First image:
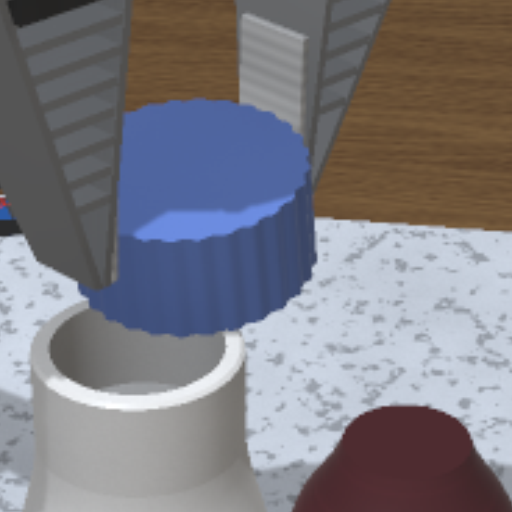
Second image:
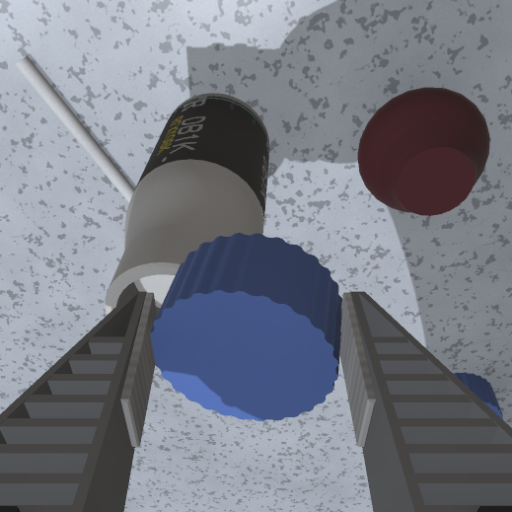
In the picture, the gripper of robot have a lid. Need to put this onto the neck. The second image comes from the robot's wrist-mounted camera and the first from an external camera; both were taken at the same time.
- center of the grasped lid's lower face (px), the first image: (195, 261)
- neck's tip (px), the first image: (137, 345)
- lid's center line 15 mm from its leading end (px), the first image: (188, 192)
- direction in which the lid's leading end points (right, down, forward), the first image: [0.07, 0.78, 0.62]
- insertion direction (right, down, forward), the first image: [0.01, 0.84, 0.54]
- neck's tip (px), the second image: (171, 318)
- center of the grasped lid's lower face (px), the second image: (256, 303)
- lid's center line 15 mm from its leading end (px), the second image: (245, 346)
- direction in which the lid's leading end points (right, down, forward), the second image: [0.18, -0.64, 0.75]
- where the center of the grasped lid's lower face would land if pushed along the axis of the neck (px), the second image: (257, 296)
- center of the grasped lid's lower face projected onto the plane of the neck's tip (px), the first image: (195, 274)
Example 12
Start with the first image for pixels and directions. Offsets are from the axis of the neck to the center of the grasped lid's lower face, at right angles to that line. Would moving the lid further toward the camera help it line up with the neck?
Yes
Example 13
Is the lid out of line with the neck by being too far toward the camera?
No
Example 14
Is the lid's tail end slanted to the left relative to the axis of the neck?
yes
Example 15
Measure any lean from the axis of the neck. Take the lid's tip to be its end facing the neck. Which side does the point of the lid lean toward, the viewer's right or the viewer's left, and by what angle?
The viewer's right, 4°
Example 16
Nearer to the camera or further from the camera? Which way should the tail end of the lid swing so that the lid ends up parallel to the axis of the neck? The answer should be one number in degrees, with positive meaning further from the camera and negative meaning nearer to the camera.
6
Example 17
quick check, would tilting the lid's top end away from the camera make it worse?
no
